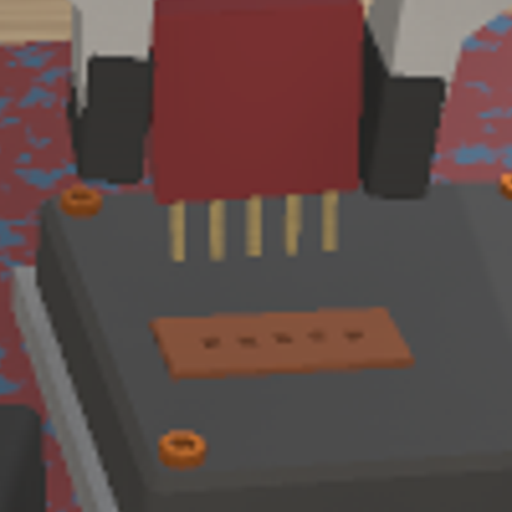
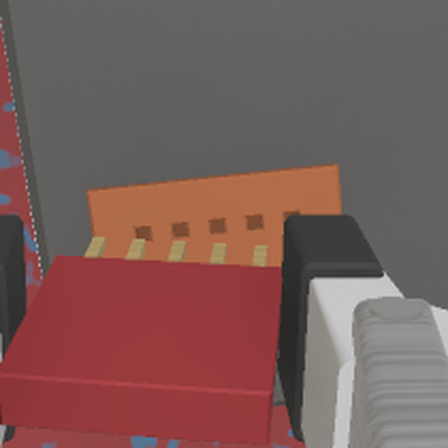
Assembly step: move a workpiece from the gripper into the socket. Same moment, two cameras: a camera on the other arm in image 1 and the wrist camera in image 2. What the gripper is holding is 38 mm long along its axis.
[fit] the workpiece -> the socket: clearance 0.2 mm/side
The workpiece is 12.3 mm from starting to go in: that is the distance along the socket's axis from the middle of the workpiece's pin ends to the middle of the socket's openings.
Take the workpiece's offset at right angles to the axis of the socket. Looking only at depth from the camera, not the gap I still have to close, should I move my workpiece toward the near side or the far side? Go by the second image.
Toward the far side.

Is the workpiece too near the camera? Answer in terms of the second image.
Yes

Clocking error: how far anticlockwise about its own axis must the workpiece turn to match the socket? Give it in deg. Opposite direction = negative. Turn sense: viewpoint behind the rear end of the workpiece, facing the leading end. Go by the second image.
6.9

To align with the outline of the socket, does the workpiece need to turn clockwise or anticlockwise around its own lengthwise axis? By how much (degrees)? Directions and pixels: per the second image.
6.9 degrees anticlockwise

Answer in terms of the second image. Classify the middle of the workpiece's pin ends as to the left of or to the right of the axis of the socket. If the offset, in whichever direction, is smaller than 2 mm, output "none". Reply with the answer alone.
Left

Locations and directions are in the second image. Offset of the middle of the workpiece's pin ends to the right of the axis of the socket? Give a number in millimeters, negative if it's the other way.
-5

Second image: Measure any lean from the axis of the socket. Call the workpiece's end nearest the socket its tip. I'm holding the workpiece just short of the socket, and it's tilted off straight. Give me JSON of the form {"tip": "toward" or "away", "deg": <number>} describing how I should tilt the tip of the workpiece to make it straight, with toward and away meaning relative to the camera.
{"tip": "away", "deg": 4.2}

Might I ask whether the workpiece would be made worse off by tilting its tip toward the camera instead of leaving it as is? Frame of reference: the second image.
Yes

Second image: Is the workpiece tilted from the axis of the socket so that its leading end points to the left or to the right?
Right
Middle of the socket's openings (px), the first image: [282, 338]
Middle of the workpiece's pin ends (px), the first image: [254, 252]
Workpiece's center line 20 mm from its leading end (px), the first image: [254, 123]
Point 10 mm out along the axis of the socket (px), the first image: [290, 274]
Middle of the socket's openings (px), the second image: [217, 227]
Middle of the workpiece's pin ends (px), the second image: [179, 246]
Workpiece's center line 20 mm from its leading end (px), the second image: [157, 322]
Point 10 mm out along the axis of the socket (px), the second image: [219, 253]
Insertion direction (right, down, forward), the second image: [0.03, -0.36, 0.93]
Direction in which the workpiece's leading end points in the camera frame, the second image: [0.14, -0.43, 0.89]
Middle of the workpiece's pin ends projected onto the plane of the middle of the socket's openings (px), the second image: [180, 215]
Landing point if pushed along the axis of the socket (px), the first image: [245, 330]

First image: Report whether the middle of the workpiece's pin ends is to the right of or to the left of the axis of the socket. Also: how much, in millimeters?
5 mm left

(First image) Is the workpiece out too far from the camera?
Yes

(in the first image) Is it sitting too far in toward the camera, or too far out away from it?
Too far out away from it
